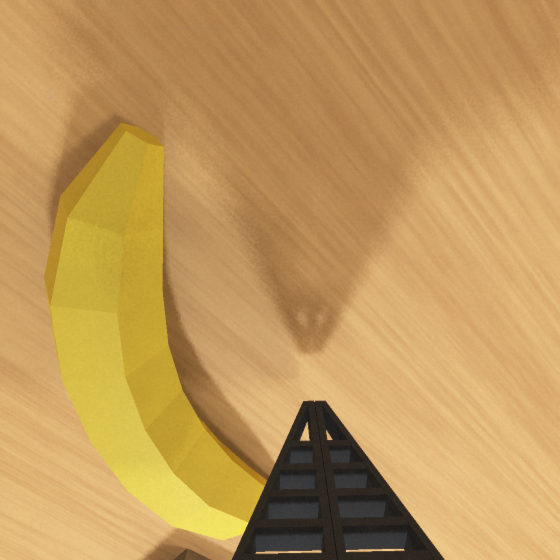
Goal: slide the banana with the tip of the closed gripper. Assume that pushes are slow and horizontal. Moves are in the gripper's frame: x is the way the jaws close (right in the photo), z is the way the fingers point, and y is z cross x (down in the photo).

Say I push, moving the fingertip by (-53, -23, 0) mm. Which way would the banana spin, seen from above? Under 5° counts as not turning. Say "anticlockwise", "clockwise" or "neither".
anticlockwise

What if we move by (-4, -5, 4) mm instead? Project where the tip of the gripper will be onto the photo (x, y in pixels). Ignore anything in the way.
(297, 385)

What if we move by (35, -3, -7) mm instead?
(447, 417)

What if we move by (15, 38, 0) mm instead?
(356, 499)

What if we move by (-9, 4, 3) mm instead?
(282, 412)
